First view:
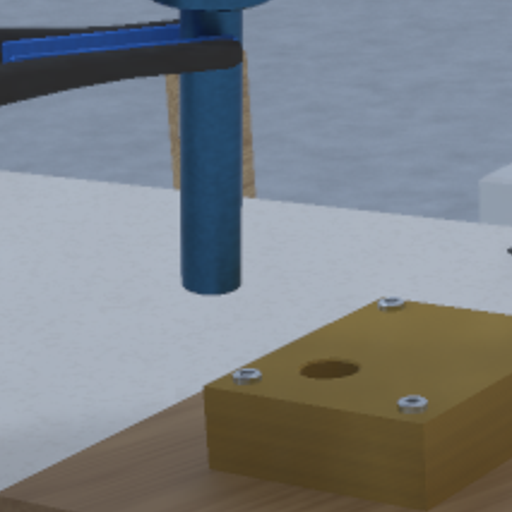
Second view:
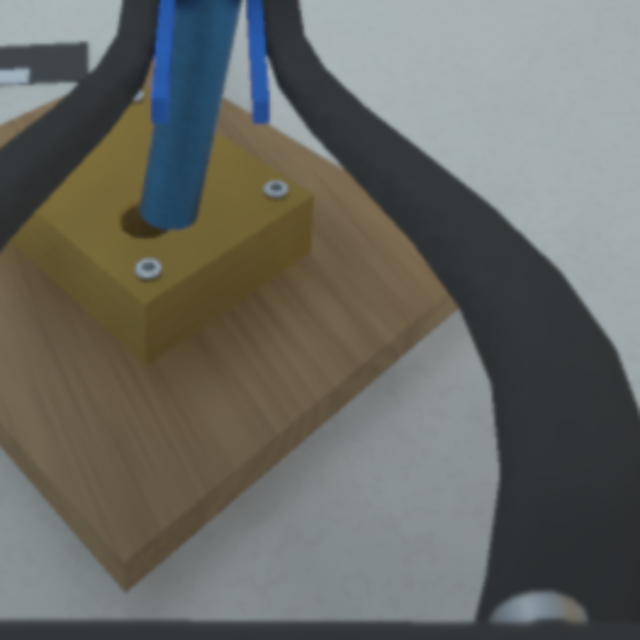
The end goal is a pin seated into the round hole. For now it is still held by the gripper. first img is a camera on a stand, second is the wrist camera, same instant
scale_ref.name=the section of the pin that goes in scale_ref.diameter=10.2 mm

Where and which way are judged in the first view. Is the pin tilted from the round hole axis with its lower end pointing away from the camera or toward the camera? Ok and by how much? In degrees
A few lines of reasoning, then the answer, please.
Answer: If it were straight, the pin would be seen about 74° from end-on
It's seen about 65° from end-on
Its back end leans 74 - 65 = 9° toward the camera, so its lower end points away from the camera
Final answer: away, 9°
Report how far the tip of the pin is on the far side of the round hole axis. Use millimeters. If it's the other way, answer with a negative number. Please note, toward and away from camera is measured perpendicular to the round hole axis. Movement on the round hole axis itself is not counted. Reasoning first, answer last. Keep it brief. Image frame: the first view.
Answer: The first view: lower end at (211, 282), round hole at (329, 368)
The second view: lower end at (168, 210), round hole at (146, 219)
Let g be the gap along the axis, d the offset away from the first view's camera, and s the offset to the right in the first view
s ≈ -19.2 mm
In the first view it looks 15.6 mm out along the axis: 0.95 g + 0.32 d + 0.01 s = 15.6
In the second view it looks 3.8 mm across the axis (right is positive): -0.96 d + 0.27 s = 3.8
Solving: g = 19.8 mm, d = -9.4 mm
Final answer: -9.4
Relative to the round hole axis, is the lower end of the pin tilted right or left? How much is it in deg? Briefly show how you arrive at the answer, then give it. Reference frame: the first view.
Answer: Lower end at (211, 282)
30 mm back along its center line: (211, 114)
If it were straight, that would be at (198, 106)
The difference has a component of 12.5 px right
At about 6.15 px/mm, that's 12.5 / 6.15 = 2.0 mm
Its back end leans asin(2.0 / 30) = 4° that way, so its lower end points left
Final answer: left, 4°
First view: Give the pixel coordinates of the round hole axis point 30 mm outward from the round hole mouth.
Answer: (320, 201)
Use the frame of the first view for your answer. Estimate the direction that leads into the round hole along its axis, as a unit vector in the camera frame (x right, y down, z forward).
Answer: [0.06, 0.93, 0.37]
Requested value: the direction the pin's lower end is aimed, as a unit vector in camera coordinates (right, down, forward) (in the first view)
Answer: [-0.01, 0.86, 0.51]
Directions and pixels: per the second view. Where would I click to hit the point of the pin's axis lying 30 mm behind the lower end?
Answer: (197, 59)
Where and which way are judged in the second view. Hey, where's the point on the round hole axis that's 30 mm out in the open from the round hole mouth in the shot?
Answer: (142, 92)
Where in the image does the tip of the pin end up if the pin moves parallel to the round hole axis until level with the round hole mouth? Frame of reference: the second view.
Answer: (170, 295)
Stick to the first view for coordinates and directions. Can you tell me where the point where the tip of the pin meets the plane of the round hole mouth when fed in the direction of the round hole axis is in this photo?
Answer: (219, 392)
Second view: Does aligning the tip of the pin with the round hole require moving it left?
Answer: yes
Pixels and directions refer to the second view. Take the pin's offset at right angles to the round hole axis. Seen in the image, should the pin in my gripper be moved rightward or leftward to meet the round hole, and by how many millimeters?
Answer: Leftward, 4.1 mm
